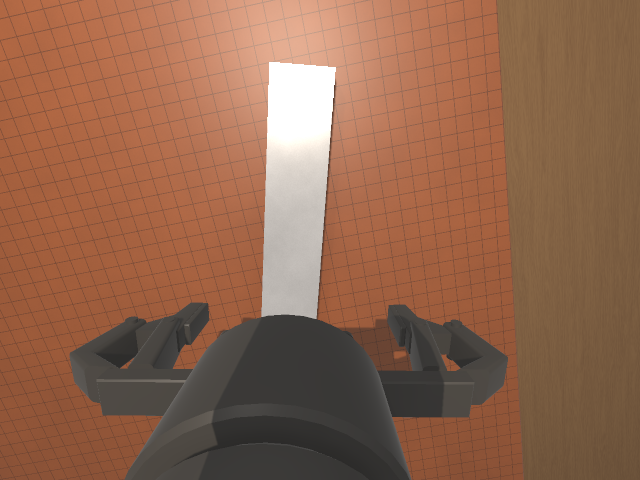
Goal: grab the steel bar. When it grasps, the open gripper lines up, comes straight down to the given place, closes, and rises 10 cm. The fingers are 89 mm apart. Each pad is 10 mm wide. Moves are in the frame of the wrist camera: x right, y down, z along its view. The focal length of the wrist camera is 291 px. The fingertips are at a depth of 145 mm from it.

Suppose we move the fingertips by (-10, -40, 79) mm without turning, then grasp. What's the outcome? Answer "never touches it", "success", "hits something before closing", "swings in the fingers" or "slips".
success

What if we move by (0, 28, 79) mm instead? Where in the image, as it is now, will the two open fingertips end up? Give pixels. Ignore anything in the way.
(248, 322) and (363, 323)

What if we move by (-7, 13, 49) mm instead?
(226, 312) and (360, 313)

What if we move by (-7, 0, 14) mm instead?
(206, 304) and (368, 306)

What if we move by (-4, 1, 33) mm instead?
(222, 299) and (368, 301)

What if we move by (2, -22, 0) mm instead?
(212, 266) and (391, 268)

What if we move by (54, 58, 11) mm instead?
(317, 414) and (482, 415)

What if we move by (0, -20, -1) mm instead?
(208, 272) and (388, 274)

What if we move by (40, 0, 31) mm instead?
(295, 298) and (441, 300)
